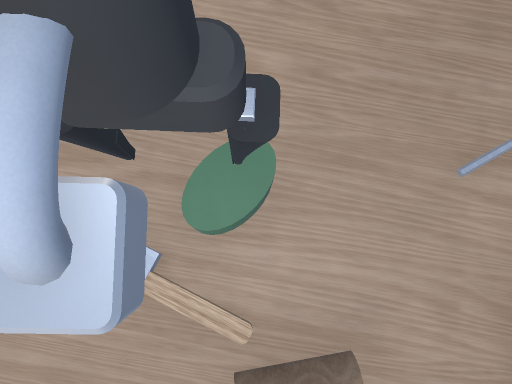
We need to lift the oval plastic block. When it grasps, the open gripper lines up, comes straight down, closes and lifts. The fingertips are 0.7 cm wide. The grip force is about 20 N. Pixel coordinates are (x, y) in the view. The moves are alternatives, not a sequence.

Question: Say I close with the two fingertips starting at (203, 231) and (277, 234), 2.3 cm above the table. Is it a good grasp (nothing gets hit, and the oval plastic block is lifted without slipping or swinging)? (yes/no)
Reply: no

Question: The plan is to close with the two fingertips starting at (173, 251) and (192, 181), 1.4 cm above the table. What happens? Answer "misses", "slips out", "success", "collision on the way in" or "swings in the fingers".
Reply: collision on the way in
